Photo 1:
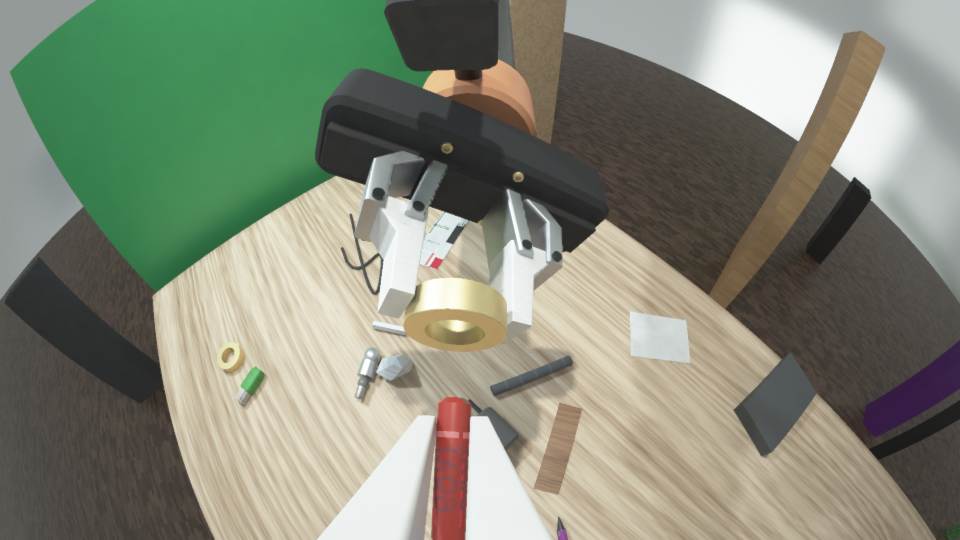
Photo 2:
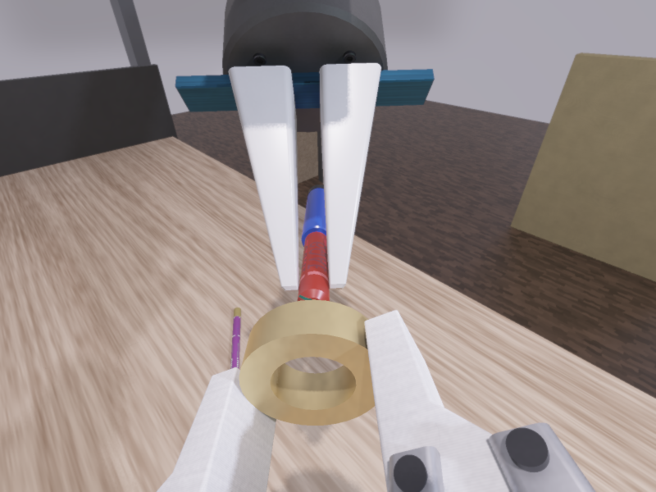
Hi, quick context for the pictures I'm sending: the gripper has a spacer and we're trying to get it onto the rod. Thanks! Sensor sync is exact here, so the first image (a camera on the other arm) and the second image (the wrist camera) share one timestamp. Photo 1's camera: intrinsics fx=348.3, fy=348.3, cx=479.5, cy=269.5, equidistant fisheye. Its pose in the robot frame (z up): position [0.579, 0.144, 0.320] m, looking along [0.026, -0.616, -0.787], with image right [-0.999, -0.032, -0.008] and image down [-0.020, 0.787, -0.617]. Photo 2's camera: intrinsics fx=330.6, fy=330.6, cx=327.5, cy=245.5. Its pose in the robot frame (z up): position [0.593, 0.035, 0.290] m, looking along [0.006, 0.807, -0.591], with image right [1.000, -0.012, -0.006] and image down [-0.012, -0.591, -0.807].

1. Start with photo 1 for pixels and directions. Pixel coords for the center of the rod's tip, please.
(455,398)

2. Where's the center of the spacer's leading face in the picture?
(454,333)

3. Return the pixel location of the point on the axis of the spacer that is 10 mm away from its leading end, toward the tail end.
(456,307)

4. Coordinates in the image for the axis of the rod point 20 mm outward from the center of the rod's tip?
(458,340)

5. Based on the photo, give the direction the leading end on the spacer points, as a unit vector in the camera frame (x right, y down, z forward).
[-0.04, 0.83, -0.56]

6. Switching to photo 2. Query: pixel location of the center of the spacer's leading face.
(314,348)

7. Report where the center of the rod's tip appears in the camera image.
(313,306)

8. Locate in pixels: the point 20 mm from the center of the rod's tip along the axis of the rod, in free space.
(310,351)

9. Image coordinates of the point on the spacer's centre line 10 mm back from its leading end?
(313,382)

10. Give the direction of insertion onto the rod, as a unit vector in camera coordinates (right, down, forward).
[-0.01, -0.46, 0.89]

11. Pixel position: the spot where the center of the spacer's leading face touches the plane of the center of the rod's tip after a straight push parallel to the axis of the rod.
(316,300)

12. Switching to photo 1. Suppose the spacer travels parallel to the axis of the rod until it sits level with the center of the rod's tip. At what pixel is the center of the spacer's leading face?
(450,397)

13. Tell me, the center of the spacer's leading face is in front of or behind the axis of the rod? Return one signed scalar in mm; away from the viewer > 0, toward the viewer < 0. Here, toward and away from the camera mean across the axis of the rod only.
-2.3

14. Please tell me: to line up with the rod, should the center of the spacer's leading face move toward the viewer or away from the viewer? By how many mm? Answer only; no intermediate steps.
away, 2.3 mm

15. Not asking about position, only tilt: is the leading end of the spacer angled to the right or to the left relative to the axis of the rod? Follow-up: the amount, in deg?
left, 1°

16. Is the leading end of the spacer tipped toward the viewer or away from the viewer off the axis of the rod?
toward

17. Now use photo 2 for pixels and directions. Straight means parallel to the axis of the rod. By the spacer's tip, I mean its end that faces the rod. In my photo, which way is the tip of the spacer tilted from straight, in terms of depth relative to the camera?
Toward the camera

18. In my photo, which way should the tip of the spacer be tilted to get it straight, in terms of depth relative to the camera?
Away from the camera
